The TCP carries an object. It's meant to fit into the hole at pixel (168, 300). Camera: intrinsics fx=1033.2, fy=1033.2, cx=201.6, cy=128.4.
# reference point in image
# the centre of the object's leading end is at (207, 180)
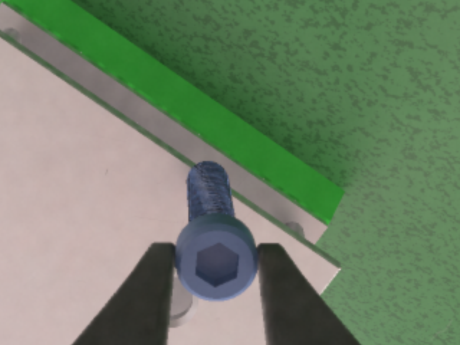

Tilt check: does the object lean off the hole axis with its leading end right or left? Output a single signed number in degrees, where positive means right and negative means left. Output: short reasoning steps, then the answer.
Leading end at (207, 180)
30 mm back along its center line: (214, 238)
If it were straight, that would be at (206, 232)
The difference has a component of 8.2 px right
At about 6.35 px/mm, that's 8.2 / 6.35 = 1.3 mm
Its back end leans asin(1.3 / 30) = 2° that way, so its leading end points left
Final answer: -2
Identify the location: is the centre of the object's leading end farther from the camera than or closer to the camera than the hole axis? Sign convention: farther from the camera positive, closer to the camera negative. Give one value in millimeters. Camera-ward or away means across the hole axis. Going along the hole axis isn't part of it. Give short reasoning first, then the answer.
Leading end at (207, 180), hole at (168, 300)
Gap along the axis ≈ 1.3 mm
Pushed straight in, it lands at (207, 178)
Its miss has a component of 124.6 px closer to the camera
Scale that way ≈ 5.01 px/mm
Offset = 124.6 / 5.01 = 24.9 mm
Final answer: -24.9
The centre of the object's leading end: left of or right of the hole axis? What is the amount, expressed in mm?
right, 5.6 mm
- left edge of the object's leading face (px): (186, 179)
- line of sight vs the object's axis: 18°
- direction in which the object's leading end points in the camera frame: [-0.03, -0.26, 0.97]
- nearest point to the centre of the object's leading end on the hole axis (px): (168, 303)
